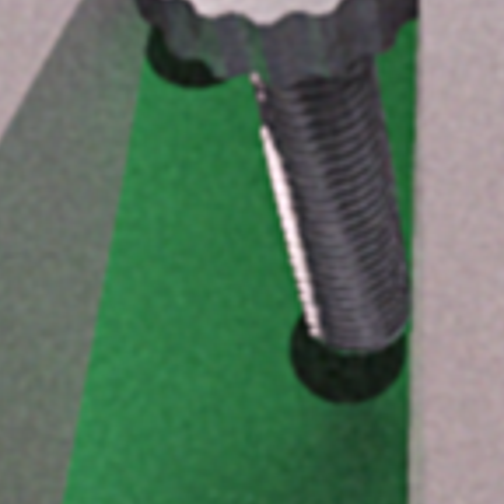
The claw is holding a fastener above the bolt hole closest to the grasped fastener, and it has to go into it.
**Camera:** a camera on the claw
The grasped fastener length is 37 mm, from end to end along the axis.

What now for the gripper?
Swing the fastener's rear end 5° right and 3° to the near side, pivoting on its tip. Shift the fastener 0.6 mm left and 1.3 mm to the far side. Then guide it straight in.
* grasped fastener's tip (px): [359, 306]
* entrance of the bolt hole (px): [348, 348]
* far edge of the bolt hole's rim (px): [348, 292]
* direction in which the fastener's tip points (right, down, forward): [0.05, 0.67, 0.74]

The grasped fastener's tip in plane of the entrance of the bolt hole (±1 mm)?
no
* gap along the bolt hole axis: 8.2 mm
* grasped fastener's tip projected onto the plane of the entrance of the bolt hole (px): [359, 370]
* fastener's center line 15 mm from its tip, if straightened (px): [360, 172]
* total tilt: 6°
